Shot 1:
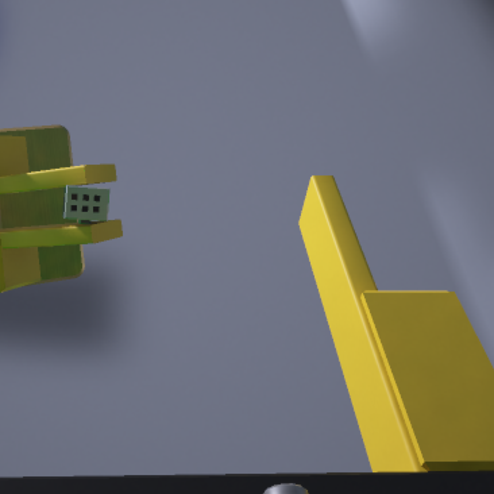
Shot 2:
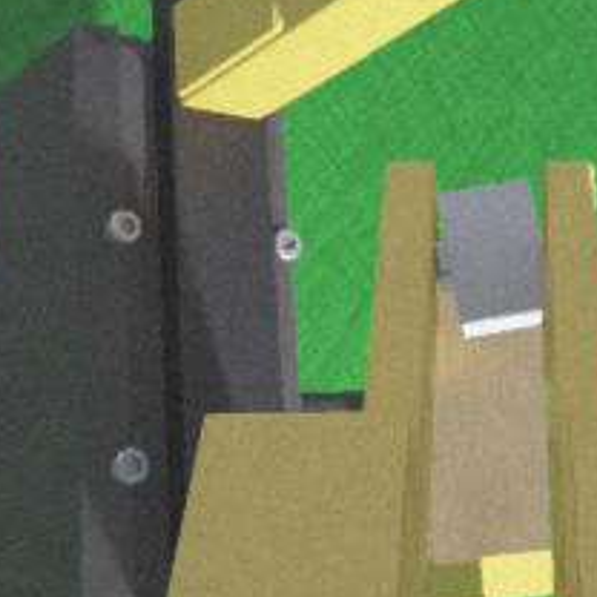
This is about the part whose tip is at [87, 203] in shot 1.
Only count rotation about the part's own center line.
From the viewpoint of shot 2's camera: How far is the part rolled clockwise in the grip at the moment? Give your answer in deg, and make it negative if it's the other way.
-10
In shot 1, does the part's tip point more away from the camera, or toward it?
Toward
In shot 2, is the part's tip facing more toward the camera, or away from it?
Away
